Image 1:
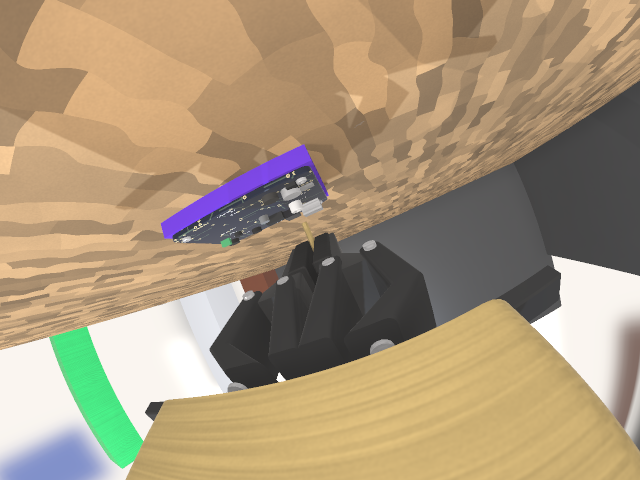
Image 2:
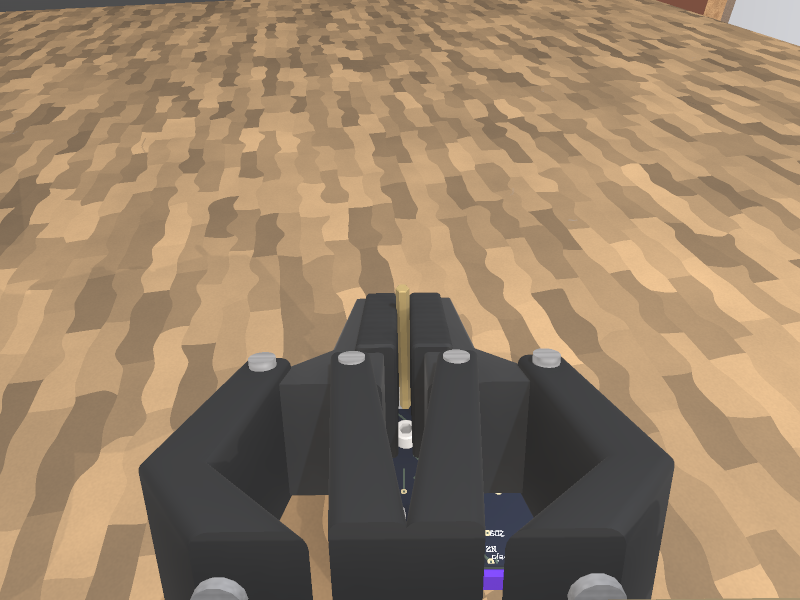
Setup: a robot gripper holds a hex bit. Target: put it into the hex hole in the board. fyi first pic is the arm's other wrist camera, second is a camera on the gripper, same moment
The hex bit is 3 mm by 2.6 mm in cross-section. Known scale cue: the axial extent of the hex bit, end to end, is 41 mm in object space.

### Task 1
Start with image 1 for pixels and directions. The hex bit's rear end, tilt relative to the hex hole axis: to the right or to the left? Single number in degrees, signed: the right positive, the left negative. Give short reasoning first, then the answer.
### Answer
Leading end at [304, 222]
10 mm back along its center line: [311, 240]
If it were straight, that would be at [311, 240]
The difference has a component of 0.1 px to the right
At about 1.99 px/mm, that's 0.1 / 1.99 = 0.1 mm
Its rear end leans asin(0.1 / 10) = 1° that way, so its leading end points to the left
So: 1
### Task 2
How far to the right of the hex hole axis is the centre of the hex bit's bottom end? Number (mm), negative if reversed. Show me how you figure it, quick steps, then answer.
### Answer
Leading end at [304, 222], hex hole at [297, 210]
Gap along the axis ≈ 6.2 mm
Pushed straight in, it lands at [299, 211]
Its miss has a component of 1.1 px to the right
Scale that way ≈ 1.98 px/mm
Offset = 1.1 / 1.98 = 0.6 mm
So: 0.6
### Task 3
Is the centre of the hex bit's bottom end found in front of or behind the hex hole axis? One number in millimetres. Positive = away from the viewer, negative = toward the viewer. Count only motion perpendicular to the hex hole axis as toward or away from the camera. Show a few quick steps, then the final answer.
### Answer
Image 1: leading end at [304, 222], hex hole at [297, 210]
Image 2: leading end at [405, 405], hex hole at [405, 428]
Let g be the gap along the axis, d the offset away from image 1's camera, and s the offset to the right in image 1
s ≈ 0.5 mm
In image 1 it looks 6.7 mm out along the axis: 0.98 g + 0.22 d = 6.7
In image 2 it looks 6.1 mm out along the axis: 0.6 g + 0.79 d + 0.13 s = 6.1
Solving: g = 6.2 mm, d = 2.9 mm
So: 2.9
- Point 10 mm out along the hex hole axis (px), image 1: [305, 229]
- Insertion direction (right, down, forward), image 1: [-0.39, -0.92, 0.08]
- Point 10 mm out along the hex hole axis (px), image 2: [405, 405]
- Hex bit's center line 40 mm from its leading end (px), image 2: [402, 292]
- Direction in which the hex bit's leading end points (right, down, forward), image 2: [0.02, 0.76, 0.65]
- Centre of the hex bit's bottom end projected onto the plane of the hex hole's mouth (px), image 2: [405, 419]
